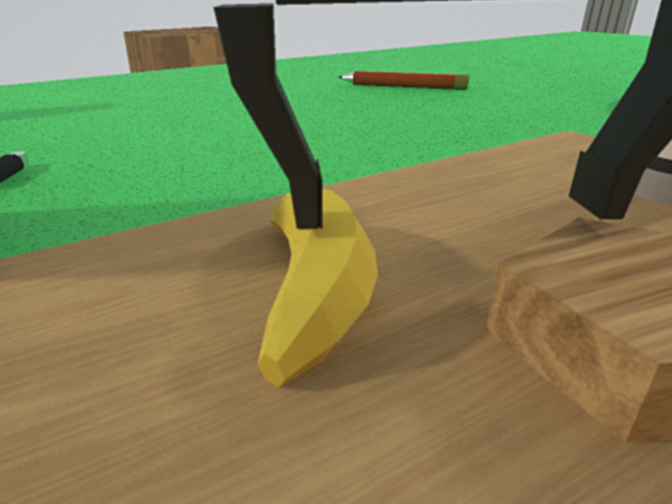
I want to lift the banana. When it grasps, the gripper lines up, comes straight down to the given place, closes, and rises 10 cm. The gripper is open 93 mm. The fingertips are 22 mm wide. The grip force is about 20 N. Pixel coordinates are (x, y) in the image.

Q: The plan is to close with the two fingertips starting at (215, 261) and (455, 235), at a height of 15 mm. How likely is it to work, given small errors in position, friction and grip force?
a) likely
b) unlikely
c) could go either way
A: c
